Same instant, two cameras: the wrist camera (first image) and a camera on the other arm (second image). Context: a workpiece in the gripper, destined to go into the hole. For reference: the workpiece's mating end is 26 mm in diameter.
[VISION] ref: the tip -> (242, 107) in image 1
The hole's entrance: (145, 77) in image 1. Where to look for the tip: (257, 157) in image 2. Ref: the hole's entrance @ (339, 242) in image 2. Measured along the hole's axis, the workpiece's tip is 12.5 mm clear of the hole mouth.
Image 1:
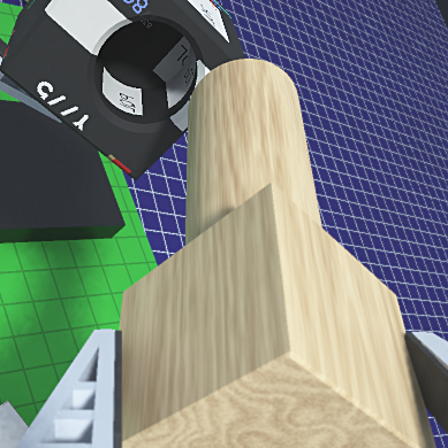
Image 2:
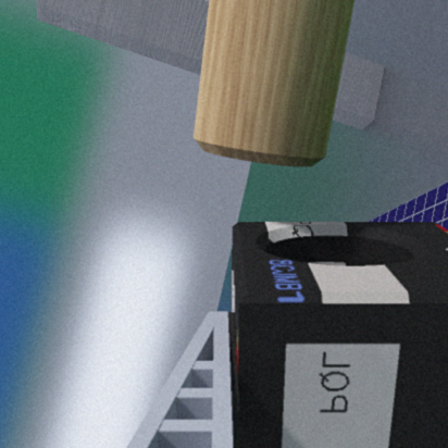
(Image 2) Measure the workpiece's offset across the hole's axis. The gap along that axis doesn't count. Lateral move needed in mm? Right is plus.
16 mm
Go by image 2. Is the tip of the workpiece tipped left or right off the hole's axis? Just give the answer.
left
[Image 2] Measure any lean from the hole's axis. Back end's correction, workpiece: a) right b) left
b
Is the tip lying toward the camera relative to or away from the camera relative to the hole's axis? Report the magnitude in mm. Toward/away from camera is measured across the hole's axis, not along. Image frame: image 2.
away, 17 mm
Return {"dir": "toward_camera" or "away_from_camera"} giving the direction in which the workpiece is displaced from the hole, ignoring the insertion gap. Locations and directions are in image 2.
{"dir": "away_from_camera"}
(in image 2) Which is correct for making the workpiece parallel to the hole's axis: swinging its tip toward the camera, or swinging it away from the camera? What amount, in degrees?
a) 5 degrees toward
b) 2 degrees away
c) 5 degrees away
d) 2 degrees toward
b
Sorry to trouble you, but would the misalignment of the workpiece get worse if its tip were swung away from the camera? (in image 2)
No
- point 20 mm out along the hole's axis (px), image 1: (147, 111)
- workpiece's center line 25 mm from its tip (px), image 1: (246, 168)
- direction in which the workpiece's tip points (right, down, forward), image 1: [0.08, -0.76, 0.65]
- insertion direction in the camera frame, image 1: [0.01, -0.68, 0.73]
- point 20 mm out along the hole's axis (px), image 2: (347, 124)
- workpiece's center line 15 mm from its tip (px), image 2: (270, 76)
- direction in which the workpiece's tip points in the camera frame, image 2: [-0.13, 0.93, 0.34]
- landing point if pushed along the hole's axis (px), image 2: (256, 220)
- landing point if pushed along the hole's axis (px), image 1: (235, 86)
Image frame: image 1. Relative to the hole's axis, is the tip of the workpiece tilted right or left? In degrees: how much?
right, 6 degrees
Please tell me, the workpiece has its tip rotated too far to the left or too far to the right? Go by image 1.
Too far to the right.
